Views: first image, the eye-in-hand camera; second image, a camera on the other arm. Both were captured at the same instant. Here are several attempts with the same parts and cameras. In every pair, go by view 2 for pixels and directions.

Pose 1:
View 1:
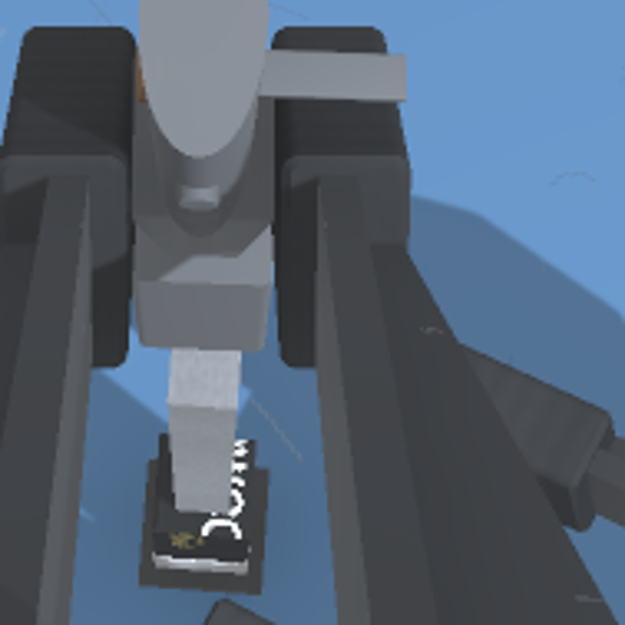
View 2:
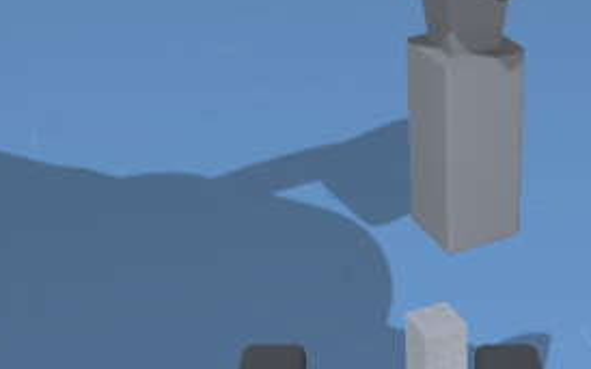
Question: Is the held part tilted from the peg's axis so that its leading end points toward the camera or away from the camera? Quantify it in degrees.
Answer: 0°

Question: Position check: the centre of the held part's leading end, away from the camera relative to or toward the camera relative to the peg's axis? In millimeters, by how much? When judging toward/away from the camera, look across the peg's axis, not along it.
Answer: away, 2.4 mm
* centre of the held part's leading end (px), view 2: [464, 227]
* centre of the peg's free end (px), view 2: [435, 319]
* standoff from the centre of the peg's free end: 11.9 mm

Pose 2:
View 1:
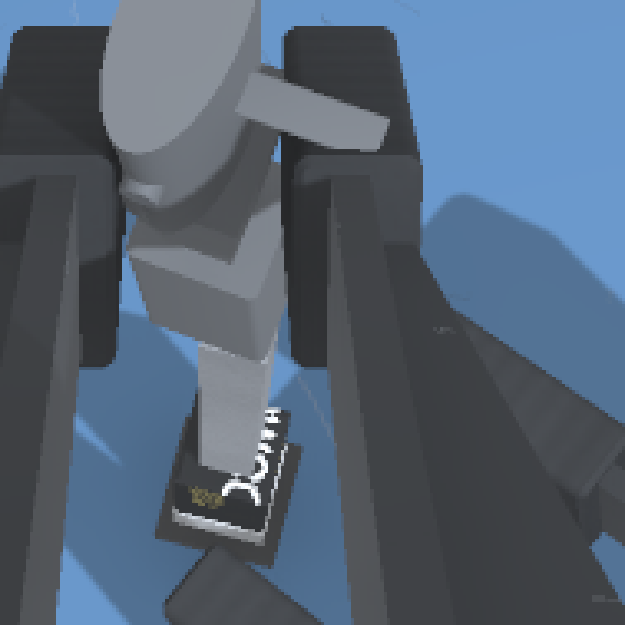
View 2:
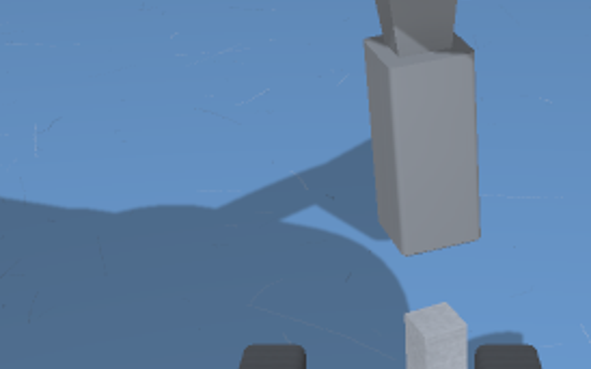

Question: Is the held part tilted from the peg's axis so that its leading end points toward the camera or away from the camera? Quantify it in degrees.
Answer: toward, 2°

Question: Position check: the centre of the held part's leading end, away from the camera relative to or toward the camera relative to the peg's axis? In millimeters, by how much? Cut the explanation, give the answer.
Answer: away, 1.2 mm
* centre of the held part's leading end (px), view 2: [429, 230]
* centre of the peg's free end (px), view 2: [435, 319]
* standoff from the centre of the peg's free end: 12.2 mm

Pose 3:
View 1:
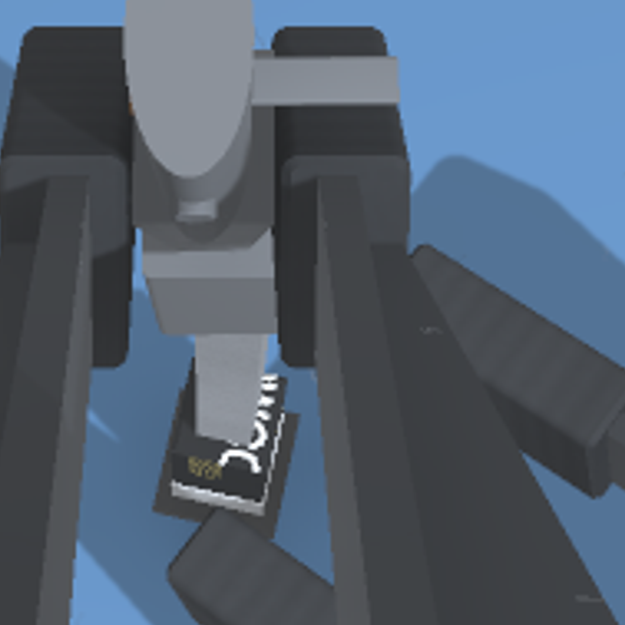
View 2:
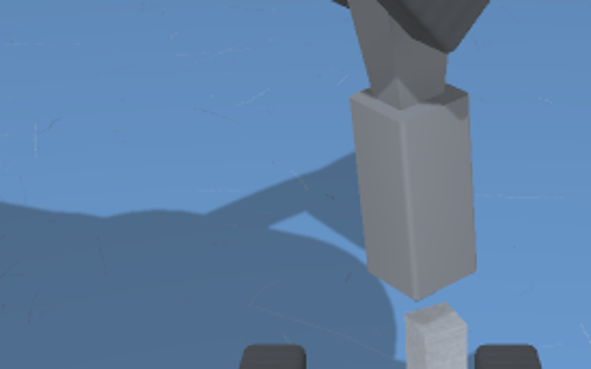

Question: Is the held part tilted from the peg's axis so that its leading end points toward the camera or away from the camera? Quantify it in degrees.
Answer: 0°

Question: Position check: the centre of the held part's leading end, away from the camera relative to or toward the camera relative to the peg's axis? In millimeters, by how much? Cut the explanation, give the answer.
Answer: away, 0.4 mm
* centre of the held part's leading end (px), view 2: [422, 271]
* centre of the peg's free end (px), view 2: [435, 319]
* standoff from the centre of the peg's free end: 6.8 mm
